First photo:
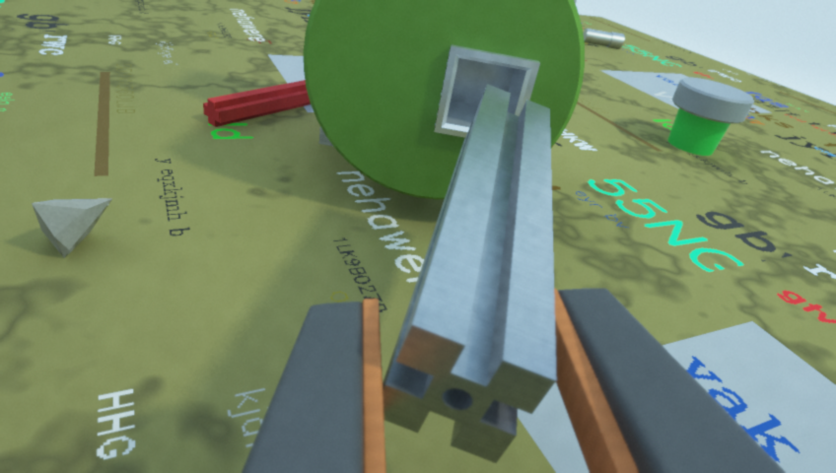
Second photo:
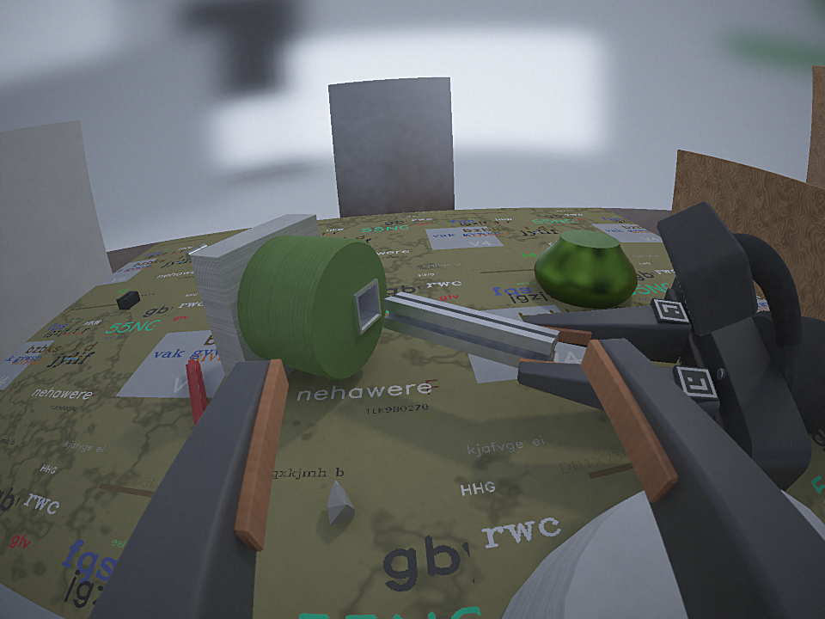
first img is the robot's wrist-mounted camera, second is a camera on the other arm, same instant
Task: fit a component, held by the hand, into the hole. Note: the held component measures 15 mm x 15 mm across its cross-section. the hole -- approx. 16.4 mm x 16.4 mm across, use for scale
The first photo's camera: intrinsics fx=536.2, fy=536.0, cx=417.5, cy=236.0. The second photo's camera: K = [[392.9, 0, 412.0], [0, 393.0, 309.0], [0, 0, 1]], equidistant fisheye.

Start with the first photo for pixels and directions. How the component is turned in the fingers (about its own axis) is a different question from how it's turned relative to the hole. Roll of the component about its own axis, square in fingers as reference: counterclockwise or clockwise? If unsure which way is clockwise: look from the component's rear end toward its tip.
clockwise
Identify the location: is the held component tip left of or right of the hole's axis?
right
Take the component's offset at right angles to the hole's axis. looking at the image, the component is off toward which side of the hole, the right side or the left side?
the right side
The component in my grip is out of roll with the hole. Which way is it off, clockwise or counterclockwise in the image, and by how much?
Clockwise, by 9°.
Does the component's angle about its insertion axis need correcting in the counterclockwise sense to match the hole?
Yes.
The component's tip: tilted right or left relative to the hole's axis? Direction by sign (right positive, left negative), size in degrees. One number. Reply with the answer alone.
8
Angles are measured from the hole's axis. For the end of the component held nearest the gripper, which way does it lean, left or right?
left
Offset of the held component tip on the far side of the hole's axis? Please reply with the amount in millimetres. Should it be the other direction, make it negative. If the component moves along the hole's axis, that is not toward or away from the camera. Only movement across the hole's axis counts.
4
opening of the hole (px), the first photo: x=485, y=98
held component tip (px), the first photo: x=505, y=126
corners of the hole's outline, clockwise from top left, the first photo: x=459, y=58, x=527, y=71, x=509, y=136, x=445, y=124
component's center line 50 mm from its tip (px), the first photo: x=485, y=240
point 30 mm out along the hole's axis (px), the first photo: x=492, y=146
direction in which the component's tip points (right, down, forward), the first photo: [0.20, -0.52, 0.83]
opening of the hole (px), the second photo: x=369, y=306
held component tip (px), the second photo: x=392, y=309
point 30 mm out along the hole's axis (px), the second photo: x=424, y=315
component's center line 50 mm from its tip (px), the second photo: x=485, y=334
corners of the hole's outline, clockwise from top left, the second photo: x=359, y=298, x=376, y=285, x=378, y=313, x=362, y=328
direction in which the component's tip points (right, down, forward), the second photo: [-0.84, -0.23, 0.49]
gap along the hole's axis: 10 mm
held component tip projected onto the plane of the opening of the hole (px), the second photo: x=374, y=306
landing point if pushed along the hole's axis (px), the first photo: x=501, y=111
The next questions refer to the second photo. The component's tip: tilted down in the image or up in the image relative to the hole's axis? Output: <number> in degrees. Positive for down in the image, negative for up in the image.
-5
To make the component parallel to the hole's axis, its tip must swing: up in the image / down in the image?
down
